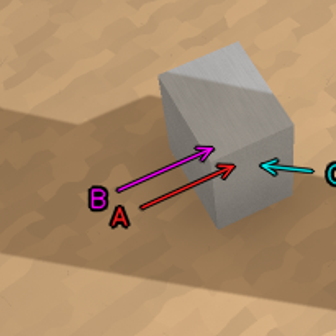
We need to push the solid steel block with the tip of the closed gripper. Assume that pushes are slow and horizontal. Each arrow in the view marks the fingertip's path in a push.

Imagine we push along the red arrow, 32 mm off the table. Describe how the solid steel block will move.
It slides, and turns counterclockwise by about 20° (seen from above).

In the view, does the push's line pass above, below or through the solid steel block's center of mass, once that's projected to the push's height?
Below it

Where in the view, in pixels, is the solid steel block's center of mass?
(227, 137)

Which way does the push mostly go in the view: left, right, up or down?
right

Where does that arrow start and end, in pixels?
From (141, 207) to (232, 166)
